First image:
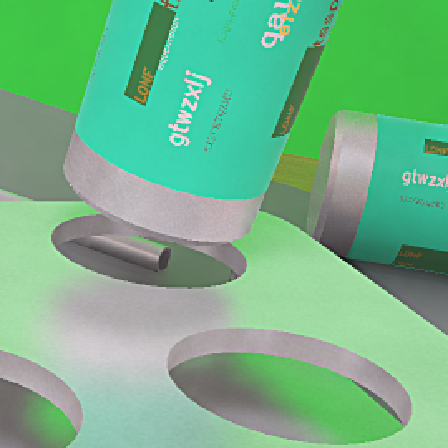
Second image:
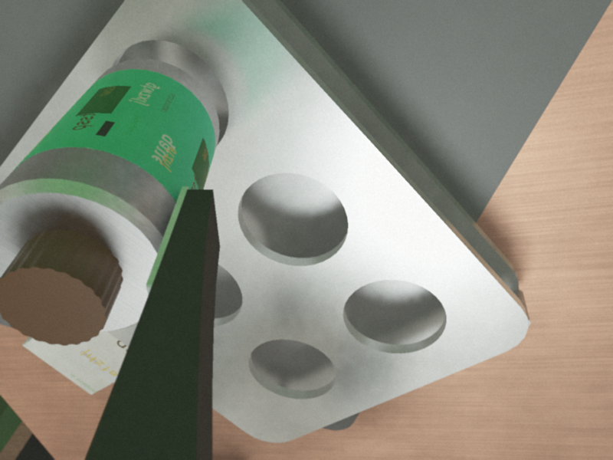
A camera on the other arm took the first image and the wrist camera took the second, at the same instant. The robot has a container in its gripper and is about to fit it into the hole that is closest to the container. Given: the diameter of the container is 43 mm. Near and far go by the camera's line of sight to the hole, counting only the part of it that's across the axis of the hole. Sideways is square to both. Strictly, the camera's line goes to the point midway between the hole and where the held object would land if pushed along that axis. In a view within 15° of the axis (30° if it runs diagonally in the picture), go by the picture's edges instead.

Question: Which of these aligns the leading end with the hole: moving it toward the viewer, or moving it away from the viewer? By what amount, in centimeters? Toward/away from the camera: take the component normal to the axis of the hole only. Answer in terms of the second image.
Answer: 0.1 cm toward
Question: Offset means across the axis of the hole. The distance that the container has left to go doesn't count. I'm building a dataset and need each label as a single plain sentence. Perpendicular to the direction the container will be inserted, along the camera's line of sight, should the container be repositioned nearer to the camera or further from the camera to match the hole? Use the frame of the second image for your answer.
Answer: It should be repositioned nearer to the camera.
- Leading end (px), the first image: (155, 201)
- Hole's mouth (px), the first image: (149, 248)
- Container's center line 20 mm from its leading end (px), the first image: (185, 115)
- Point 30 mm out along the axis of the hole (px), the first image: (171, 115)
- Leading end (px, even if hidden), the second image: (156, 120)
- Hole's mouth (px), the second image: (168, 104)
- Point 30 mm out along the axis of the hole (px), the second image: (130, 142)
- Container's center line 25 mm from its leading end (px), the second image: (136, 156)
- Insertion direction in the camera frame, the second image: [0.17, -0.58, 0.80]
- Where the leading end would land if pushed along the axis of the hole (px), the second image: (168, 107)
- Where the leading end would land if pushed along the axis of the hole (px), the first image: (147, 250)
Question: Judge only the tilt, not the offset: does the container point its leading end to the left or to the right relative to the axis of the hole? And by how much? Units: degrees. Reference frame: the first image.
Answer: 9° left
